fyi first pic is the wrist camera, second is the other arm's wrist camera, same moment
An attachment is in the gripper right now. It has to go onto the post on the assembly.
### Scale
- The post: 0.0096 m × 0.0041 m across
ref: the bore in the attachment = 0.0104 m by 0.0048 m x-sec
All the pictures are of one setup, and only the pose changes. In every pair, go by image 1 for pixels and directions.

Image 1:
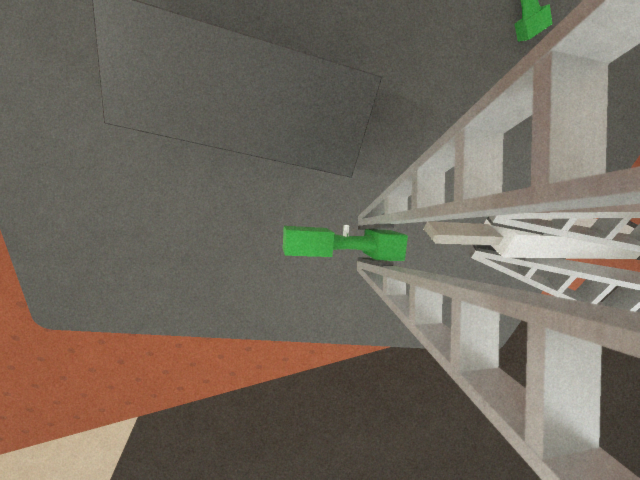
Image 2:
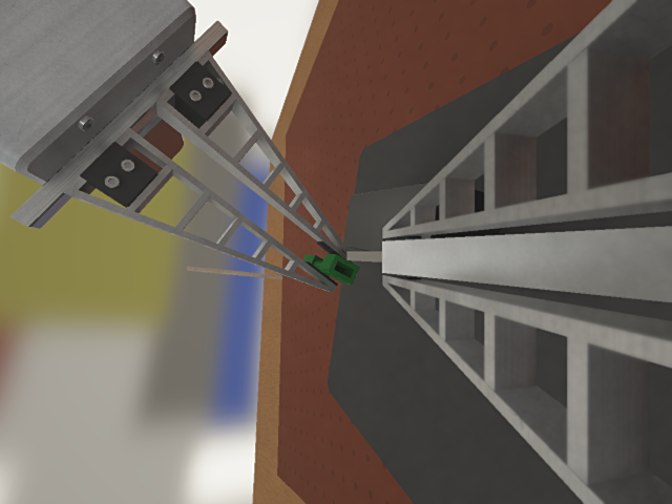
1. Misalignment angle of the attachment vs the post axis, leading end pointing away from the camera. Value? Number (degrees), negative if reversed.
-2

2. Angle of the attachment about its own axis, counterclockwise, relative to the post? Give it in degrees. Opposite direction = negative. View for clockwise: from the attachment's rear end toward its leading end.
27

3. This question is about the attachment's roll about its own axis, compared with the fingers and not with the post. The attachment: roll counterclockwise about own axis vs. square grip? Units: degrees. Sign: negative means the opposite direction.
-9

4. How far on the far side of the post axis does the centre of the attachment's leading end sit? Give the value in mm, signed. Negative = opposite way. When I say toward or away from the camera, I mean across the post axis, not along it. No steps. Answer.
5

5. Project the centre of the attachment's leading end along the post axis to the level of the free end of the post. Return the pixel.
[421, 245]

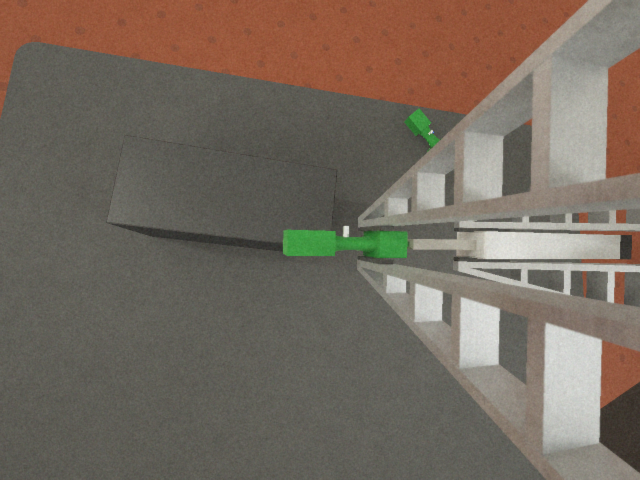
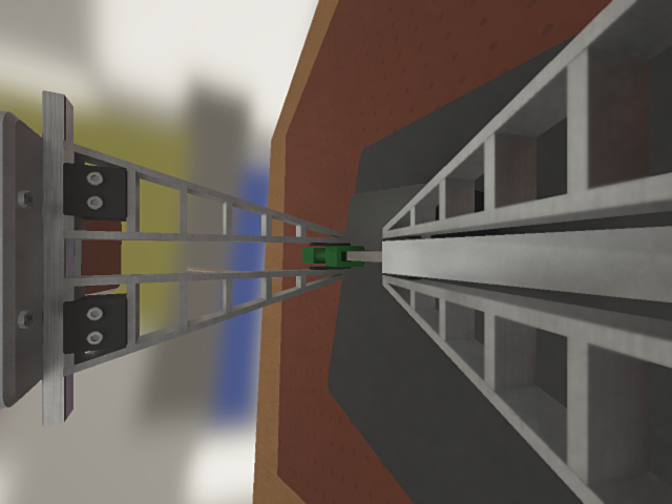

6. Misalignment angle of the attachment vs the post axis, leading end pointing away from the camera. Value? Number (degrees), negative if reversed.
0

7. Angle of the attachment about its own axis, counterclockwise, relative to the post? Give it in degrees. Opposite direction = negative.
0

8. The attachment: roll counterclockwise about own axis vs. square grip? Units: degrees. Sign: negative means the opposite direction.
0

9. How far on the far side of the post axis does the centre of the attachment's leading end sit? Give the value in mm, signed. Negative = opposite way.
0

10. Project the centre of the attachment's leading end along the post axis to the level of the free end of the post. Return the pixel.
[404, 244]

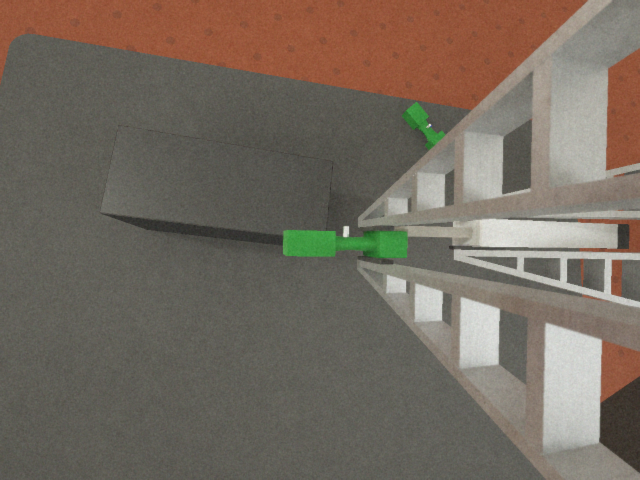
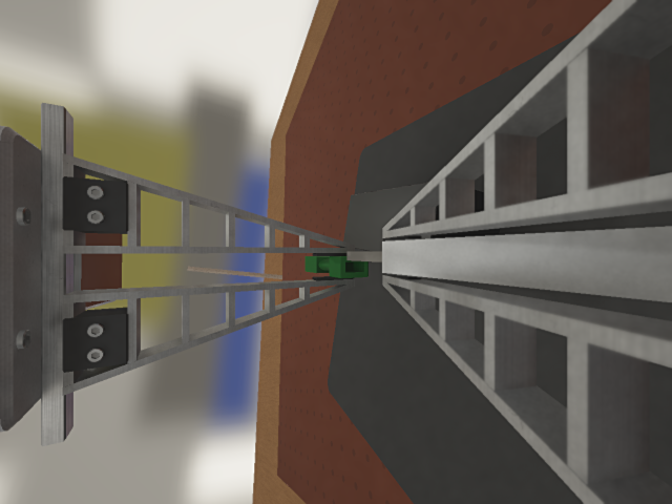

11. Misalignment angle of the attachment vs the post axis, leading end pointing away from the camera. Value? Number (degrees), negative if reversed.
0

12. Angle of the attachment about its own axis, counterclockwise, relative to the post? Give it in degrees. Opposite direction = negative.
0

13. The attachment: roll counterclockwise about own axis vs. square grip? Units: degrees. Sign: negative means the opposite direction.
0

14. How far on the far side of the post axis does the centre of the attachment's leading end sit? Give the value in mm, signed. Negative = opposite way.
0

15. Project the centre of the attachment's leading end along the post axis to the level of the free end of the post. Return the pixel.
[398, 244]

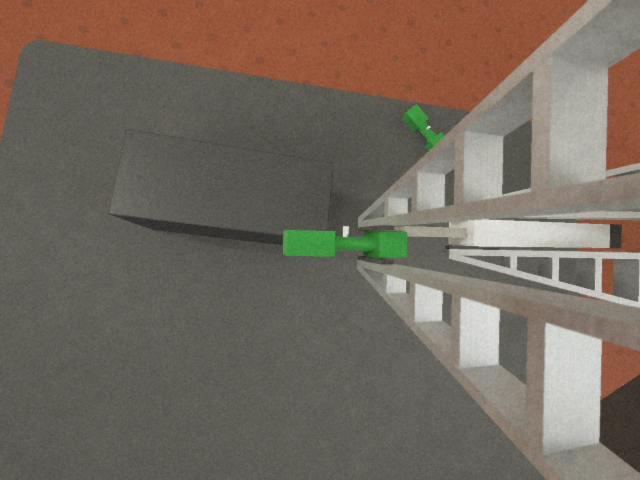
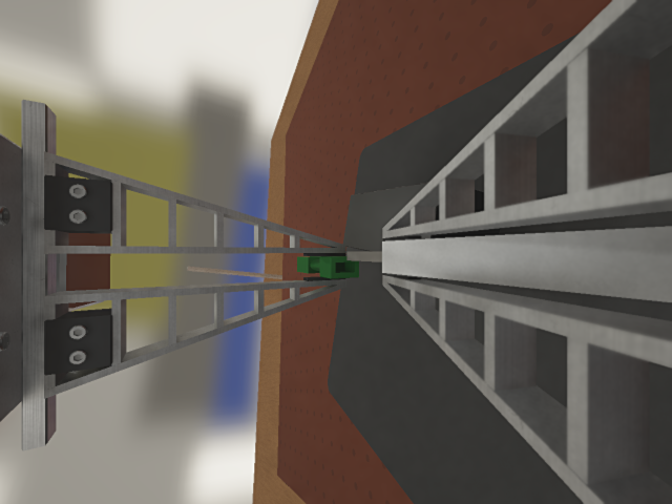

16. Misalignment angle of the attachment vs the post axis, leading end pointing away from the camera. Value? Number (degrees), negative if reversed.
0

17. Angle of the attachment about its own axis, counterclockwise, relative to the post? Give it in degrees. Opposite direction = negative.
0

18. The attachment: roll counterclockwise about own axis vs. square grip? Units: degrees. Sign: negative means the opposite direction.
0

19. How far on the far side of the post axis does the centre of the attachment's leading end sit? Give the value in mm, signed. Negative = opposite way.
-4

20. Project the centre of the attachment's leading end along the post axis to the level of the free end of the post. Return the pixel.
[400, 244]

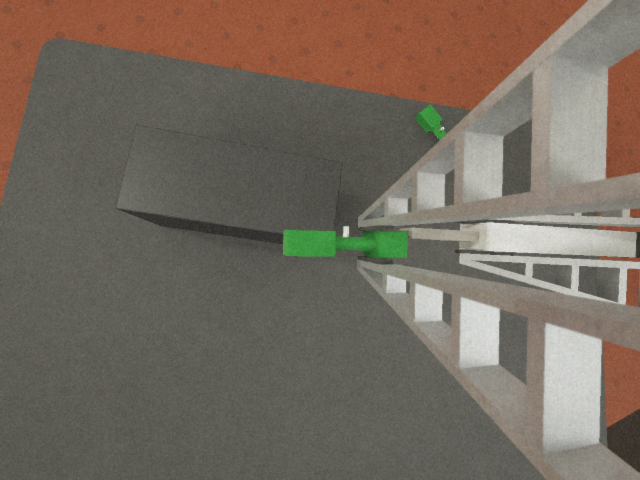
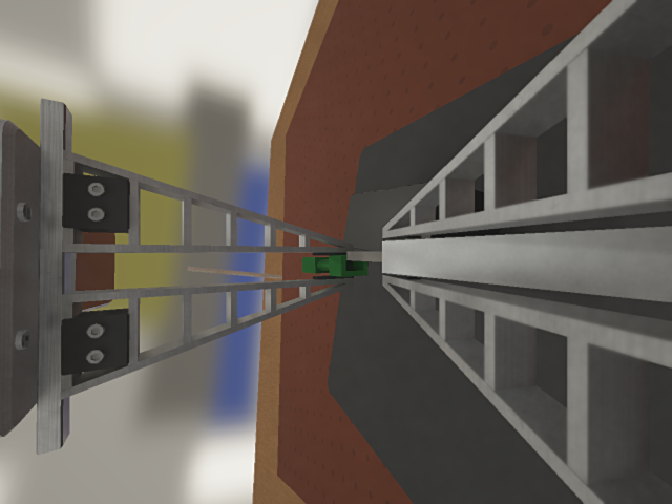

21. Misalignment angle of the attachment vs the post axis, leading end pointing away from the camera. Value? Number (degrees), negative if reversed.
3

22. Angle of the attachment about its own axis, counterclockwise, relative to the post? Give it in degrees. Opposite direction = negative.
0

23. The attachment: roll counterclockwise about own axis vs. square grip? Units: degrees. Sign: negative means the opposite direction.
0

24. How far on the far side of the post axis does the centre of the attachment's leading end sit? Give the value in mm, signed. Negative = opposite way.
1

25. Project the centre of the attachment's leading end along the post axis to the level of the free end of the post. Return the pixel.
[401, 244]
